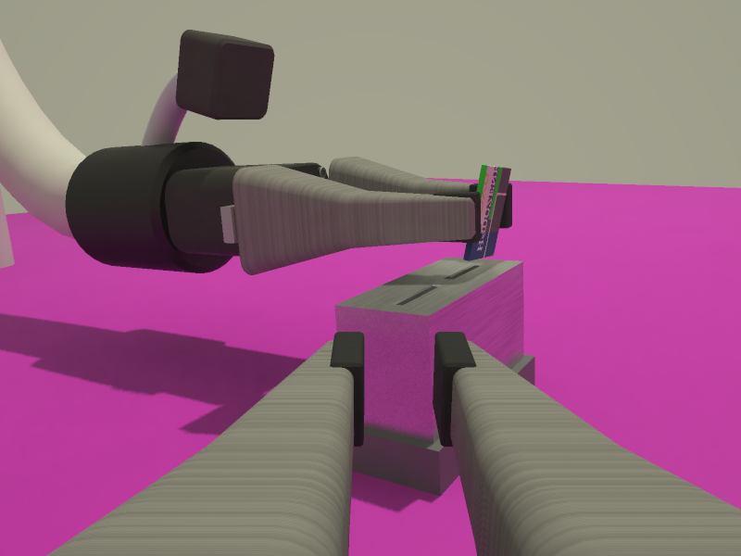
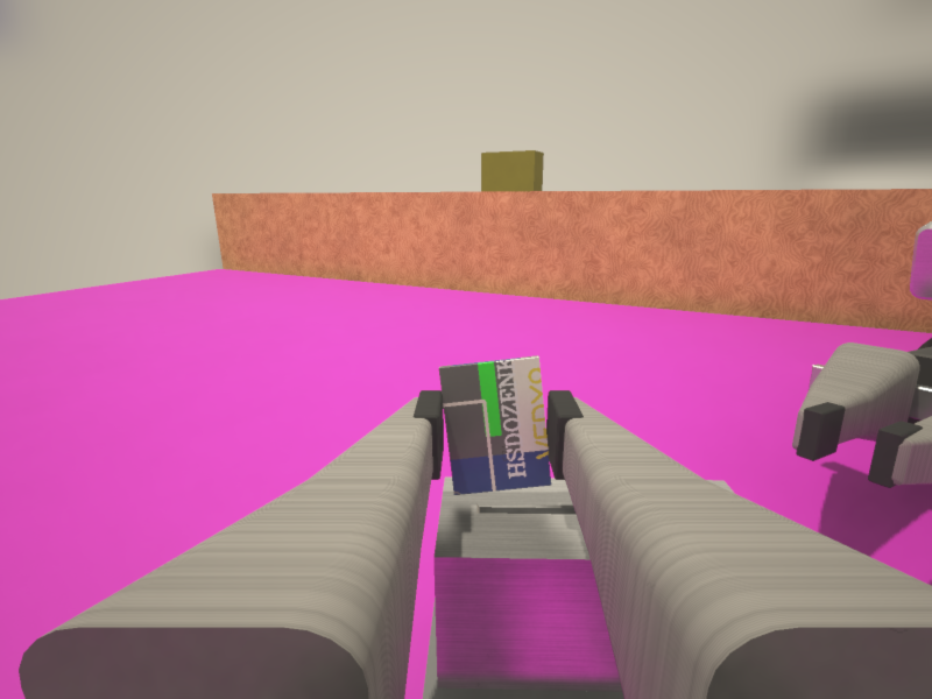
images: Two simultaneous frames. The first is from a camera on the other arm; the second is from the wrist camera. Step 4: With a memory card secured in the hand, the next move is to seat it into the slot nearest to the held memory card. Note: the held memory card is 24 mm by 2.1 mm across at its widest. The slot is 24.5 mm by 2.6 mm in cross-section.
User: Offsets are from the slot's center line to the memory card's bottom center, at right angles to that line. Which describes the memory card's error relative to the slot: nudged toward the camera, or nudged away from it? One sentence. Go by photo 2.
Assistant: It's nudged away from the camera.

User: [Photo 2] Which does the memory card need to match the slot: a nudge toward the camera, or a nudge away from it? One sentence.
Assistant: It needs a nudge toward the camera.

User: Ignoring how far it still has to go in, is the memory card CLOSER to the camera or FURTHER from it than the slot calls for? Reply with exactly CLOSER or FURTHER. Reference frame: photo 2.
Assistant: FURTHER

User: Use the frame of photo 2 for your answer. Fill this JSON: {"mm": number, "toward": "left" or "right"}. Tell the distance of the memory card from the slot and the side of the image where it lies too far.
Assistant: {"mm": 6.8, "toward": "left"}

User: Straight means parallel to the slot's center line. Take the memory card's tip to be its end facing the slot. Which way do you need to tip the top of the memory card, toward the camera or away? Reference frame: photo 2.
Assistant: toward

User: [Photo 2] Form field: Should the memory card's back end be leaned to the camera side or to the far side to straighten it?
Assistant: The back end should be leaned 9.9° to the camera side.

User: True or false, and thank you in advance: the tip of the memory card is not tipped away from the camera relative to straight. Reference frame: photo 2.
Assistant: True

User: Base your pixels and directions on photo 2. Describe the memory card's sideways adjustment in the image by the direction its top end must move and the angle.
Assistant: Right, 7.5°

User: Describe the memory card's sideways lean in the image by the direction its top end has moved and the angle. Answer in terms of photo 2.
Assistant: Left, 7.5°

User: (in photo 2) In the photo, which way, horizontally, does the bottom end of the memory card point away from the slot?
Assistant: Right
